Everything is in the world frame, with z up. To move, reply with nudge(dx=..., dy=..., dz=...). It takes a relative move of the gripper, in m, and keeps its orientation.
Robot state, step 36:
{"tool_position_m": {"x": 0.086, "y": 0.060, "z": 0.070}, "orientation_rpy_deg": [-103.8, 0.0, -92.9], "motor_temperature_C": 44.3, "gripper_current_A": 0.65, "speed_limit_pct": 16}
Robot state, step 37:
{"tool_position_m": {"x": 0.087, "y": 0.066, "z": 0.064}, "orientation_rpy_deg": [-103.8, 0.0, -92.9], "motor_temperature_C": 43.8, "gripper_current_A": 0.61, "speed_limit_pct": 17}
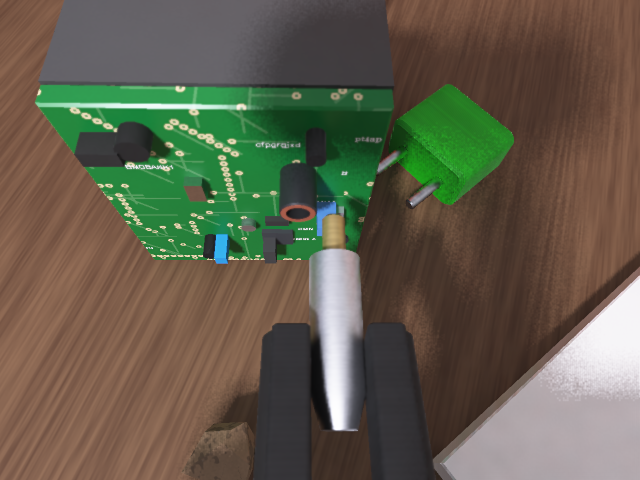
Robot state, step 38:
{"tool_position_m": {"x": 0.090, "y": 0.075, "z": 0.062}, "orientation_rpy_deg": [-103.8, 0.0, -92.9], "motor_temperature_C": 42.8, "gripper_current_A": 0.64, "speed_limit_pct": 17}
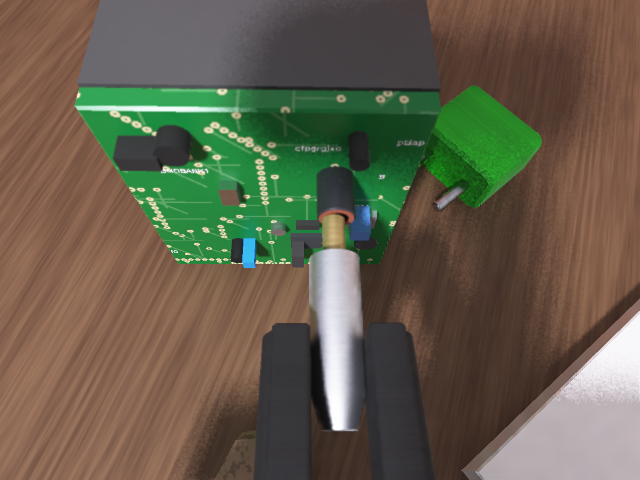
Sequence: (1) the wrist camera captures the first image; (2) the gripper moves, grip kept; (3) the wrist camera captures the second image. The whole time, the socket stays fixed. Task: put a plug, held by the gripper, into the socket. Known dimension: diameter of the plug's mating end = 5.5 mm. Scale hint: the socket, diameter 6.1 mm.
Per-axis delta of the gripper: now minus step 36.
{"x": 0.004, "y": 0.015, "z": -0.008}
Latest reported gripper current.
0.64 A
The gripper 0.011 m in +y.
nudge(dx=0.000, dy=0.011, dz=0.000)
